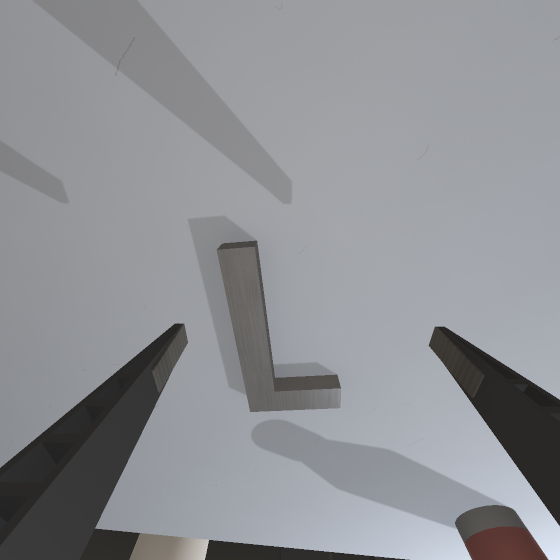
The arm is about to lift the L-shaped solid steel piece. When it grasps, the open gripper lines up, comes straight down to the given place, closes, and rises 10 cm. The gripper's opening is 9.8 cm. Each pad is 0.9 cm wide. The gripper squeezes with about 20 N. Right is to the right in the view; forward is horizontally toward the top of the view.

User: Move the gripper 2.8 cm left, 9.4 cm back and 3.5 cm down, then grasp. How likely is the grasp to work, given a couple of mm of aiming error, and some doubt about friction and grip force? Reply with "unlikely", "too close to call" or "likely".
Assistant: unlikely
